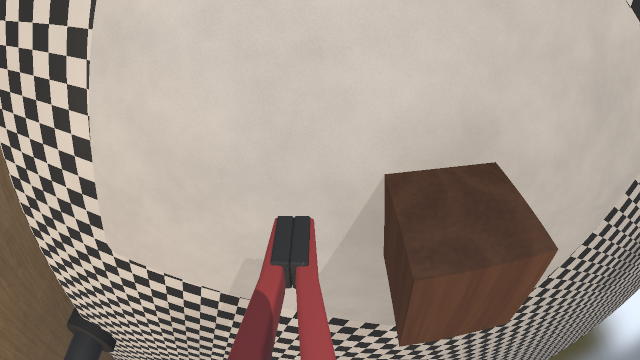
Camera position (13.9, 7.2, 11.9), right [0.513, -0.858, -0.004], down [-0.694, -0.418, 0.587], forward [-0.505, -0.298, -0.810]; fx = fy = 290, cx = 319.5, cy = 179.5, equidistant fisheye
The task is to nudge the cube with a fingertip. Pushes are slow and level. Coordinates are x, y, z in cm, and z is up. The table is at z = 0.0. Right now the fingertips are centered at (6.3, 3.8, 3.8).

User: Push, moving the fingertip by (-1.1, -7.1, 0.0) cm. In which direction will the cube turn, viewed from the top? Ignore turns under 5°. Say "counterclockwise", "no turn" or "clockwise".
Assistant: counterclockwise

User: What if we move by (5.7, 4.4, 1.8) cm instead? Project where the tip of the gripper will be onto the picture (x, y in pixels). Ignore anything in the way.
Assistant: (237, 53)

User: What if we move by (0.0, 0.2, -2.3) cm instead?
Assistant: (294, 191)
